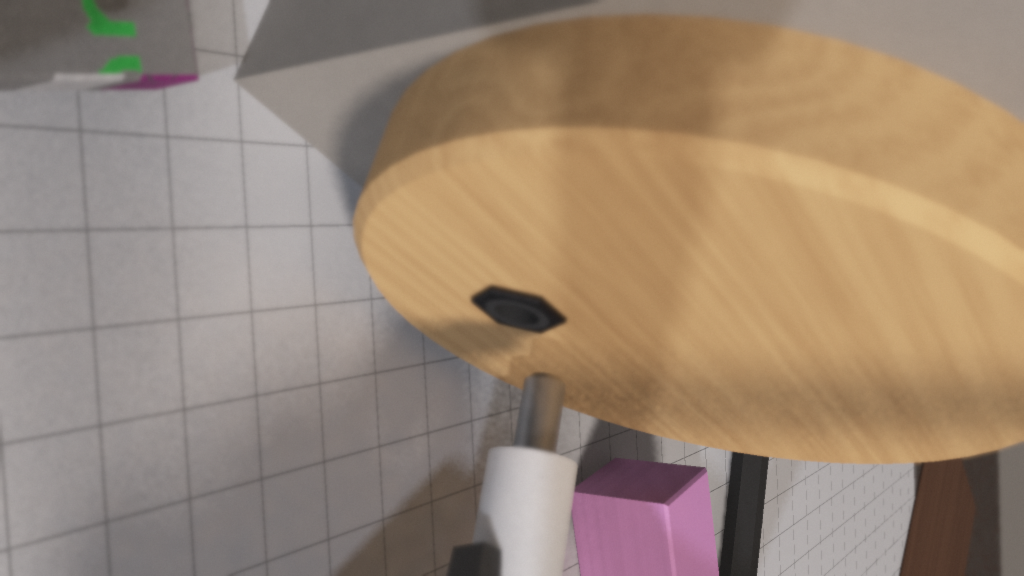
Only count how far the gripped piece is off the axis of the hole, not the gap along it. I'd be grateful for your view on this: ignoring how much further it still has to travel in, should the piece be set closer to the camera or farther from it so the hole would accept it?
closer
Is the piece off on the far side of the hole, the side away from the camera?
Yes
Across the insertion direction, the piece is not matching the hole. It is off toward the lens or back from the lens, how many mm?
Back from the lens, 1.4 mm.
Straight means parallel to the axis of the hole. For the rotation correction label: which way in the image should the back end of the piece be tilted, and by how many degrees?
Left, 6.0°
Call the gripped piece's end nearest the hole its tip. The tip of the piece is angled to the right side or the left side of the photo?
It is angled to the left side.
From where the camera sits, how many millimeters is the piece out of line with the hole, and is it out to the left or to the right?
6.0 mm, to the right
